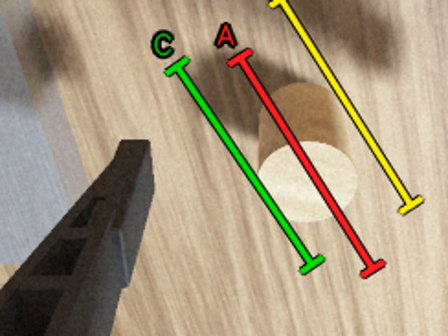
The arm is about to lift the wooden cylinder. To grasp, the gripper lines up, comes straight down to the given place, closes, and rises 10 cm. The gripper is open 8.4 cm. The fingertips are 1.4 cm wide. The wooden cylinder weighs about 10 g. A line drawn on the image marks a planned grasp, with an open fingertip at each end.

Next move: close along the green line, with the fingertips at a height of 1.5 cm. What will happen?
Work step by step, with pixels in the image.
Open fingertips: [176, 66] and [311, 264]
Way in: clear.
The fingers overlap it by 1.5 cm from their tips.
They meet a corner or a slope.
That's too steep for friction to hold.
Answer: It slips out as the fingers close.
